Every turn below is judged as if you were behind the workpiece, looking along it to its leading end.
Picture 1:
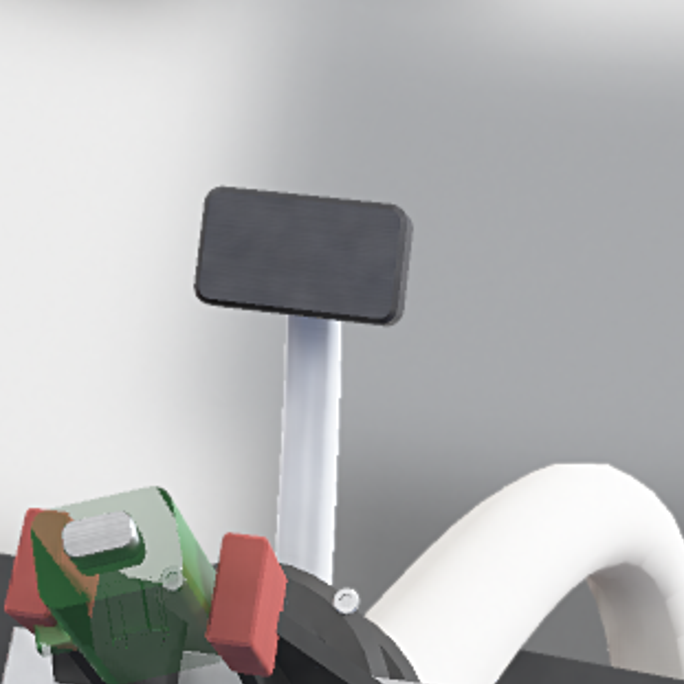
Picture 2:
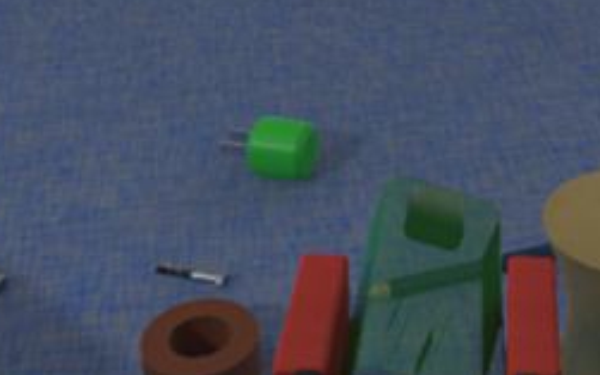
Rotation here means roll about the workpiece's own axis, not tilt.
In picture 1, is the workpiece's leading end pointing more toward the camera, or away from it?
toward
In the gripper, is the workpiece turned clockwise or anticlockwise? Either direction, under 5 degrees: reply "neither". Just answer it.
clockwise
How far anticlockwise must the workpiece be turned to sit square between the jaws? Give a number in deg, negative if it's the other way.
+20
